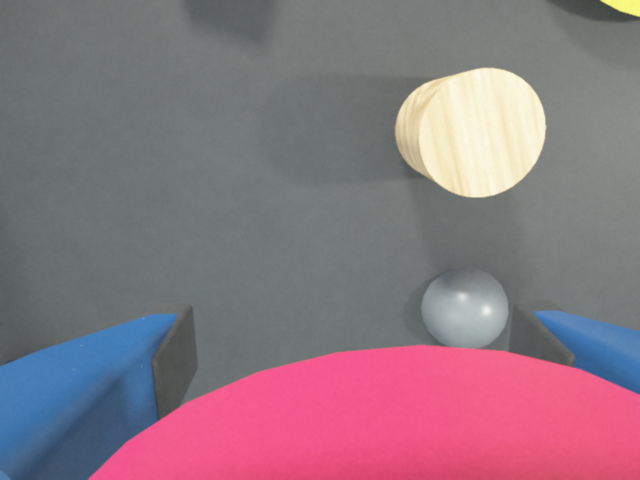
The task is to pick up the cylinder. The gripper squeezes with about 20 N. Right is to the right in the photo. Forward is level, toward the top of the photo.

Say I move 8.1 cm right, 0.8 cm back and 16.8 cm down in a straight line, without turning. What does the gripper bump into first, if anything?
Nothing
